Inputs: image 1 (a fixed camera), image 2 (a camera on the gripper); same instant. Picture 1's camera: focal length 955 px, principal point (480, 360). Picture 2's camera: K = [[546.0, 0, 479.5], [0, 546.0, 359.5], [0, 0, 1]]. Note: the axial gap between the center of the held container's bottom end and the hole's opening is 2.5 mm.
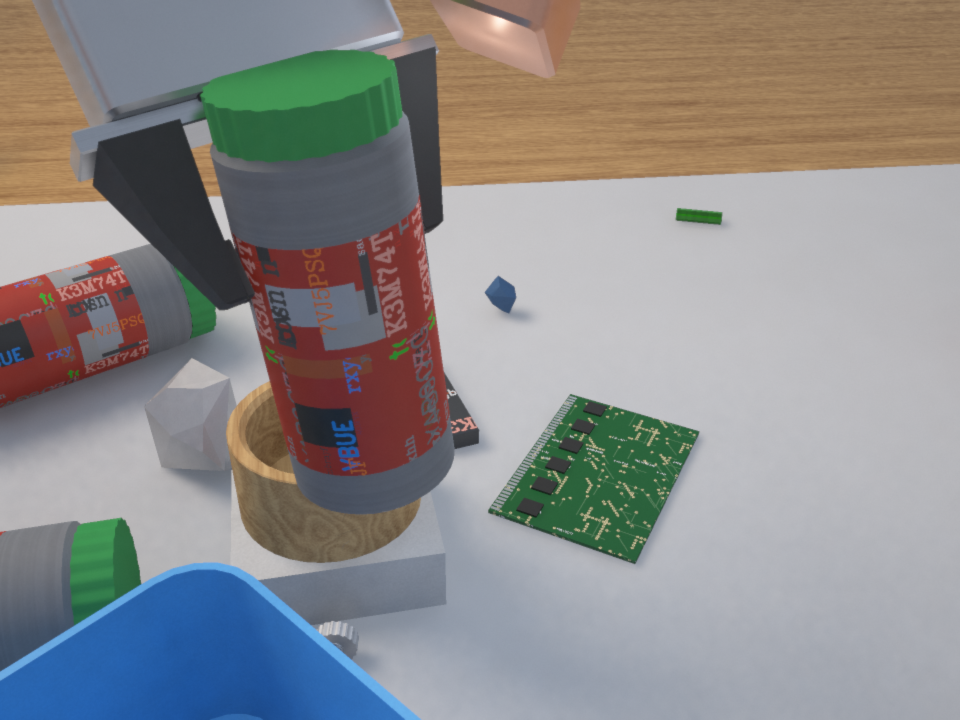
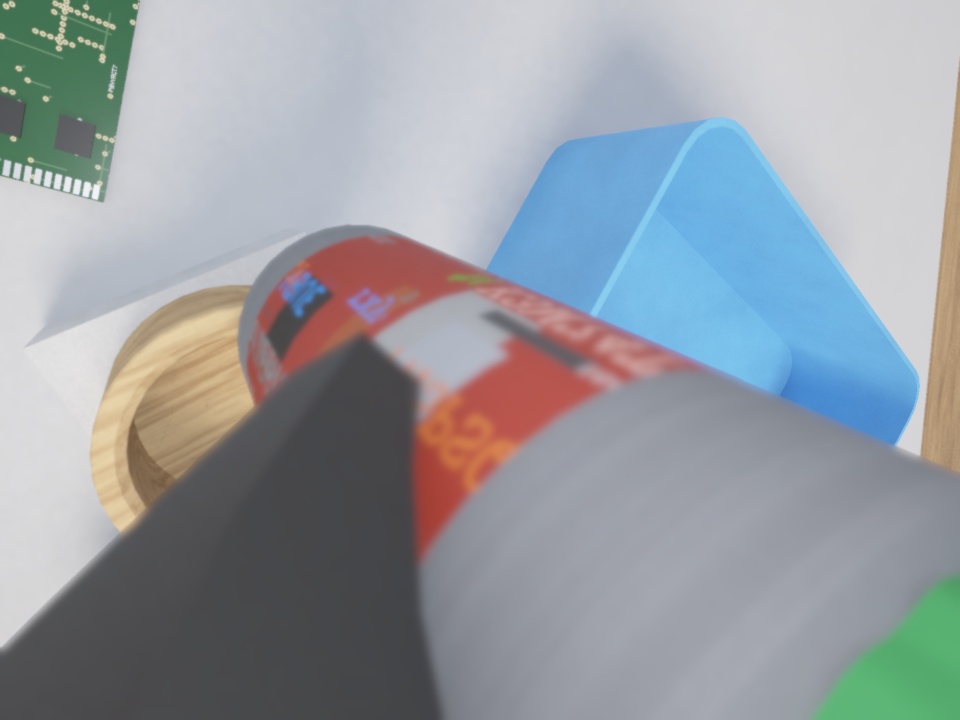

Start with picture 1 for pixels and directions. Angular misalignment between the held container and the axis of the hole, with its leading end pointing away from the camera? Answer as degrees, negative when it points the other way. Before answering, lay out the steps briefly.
Leading end at (375, 464)
50 mm back along its center line: (348, 327)
If it were straight, that would be at (366, 328)
The difference has a component of 3.4 px farther from the camera
At about 1.89 px/mm, that's 3.4 / 1.89 = 1.8 mm
Its rear end leans asin(1.8 / 50) = 2° that way, so its leading end points closer to the camera
Answer: -2

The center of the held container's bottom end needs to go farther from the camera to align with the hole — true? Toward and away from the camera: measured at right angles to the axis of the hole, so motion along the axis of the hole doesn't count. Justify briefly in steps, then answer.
Picture 1: leading end at (375, 464), hole at (323, 420)
Picture 2: leading end at (355, 334), hole at (262, 446)
Let g be the gap along the axis, d the offset away from picture 1's camera, and s the offset to the right in picture 1
s ≈ 15.5 mm
In picture 1 it looks -15.5 mm out along the axis: 0.79 g + 0.61 d - 0.02 s = -15.5
In picture 2 it looks 26.6 mm across the axis (right is positive): -0.99 d - 0.1 s = 26.6
Solving: g = 2.7 mm, d = -28.4 mm
Answer: Yes

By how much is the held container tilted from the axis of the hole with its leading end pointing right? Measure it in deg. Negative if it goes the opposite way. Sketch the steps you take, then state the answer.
Leading end at (375, 464)
50 mm back along its center line: (348, 327)
If it were straight, that would be at (366, 328)
The difference has a component of 17.2 px left
At about 3.56 px/mm, that's 17.2 / 3.56 = 4.8 mm
Its rear end leans asin(4.8 / 50) = 6° that way, so its leading end points right
Answer: 6

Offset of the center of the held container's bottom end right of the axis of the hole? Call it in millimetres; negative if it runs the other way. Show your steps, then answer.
Leading end at (375, 464), hole at (323, 420)
Gap along the axis ≈ 2.5 mm
Pushed straight in, it lands at (376, 470)
Its miss has a component of 48.2 px right
Scale that way ≈ 3.12 px/mm
Offset = 48.2 / 3.12 = 15.4 mm
Answer: 15.4
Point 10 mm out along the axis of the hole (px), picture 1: (320, 396)
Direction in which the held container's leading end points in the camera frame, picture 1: [0.09, 0.83, 0.55]
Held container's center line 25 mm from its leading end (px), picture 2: (393, 374)
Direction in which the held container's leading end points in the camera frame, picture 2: [-0.48, -0.34, 0.81]
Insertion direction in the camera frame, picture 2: [-0.49, -0.24, 0.84]
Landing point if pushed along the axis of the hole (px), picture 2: (351, 332)
